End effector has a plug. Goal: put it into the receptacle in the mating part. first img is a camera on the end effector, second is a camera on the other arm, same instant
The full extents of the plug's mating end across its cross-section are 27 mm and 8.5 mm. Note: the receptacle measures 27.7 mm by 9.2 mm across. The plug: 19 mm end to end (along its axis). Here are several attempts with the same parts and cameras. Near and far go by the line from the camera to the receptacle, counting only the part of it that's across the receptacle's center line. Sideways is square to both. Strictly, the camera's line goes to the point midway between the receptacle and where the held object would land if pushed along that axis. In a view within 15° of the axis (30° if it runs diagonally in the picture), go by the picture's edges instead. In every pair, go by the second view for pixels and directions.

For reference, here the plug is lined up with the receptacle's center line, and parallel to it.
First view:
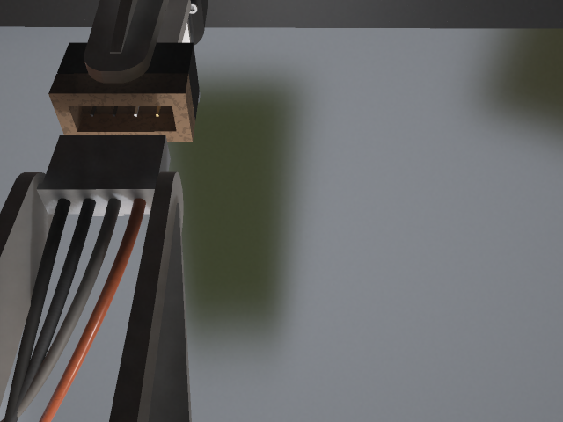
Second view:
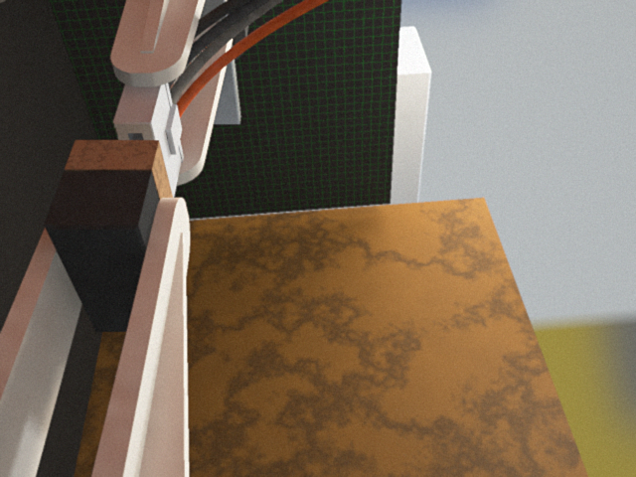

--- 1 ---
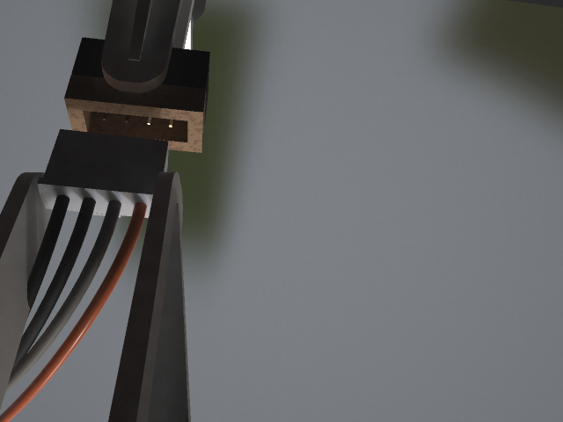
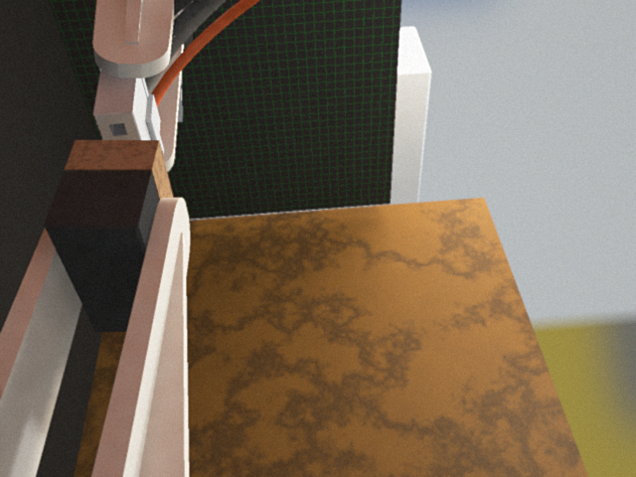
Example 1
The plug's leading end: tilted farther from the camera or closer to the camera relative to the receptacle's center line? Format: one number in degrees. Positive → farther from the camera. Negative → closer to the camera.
-3
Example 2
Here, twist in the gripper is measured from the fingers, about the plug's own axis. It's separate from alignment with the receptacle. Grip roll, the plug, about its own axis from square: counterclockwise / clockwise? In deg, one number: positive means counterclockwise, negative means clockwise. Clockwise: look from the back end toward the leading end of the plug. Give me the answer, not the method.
-9
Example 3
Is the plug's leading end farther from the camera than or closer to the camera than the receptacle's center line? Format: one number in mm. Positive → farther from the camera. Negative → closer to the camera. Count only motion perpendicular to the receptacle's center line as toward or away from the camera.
-2.6
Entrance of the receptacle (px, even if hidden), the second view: [135, 200]
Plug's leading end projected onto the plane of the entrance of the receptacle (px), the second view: [120, 188]
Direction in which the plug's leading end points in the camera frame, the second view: [0.12, 0.75, -0.65]
